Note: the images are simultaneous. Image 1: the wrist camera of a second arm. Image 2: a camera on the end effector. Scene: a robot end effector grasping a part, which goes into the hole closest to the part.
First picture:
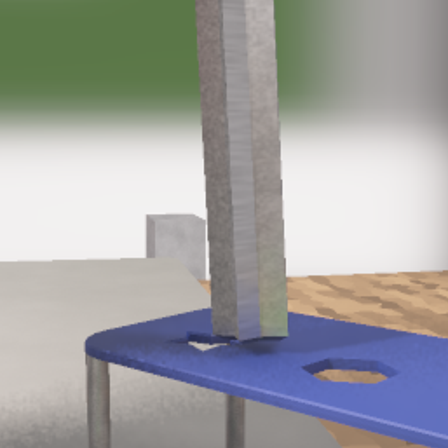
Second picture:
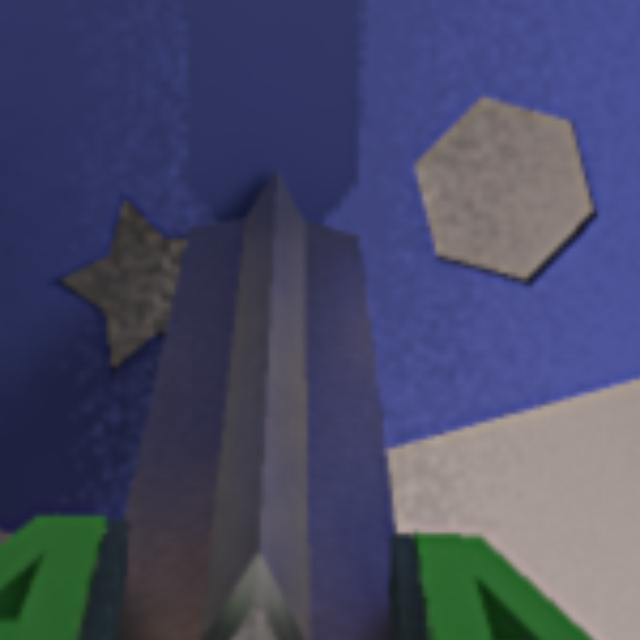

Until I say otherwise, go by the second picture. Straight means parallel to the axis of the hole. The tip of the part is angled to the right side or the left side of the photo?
It is angled to the right side.
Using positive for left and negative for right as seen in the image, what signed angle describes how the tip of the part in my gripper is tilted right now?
-4°
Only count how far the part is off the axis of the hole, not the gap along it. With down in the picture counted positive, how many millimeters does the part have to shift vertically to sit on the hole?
3.4 mm
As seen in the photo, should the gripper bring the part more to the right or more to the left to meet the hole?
It should bring it more to the left.
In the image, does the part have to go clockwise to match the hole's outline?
No.
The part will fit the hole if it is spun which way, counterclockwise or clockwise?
counterclockwise
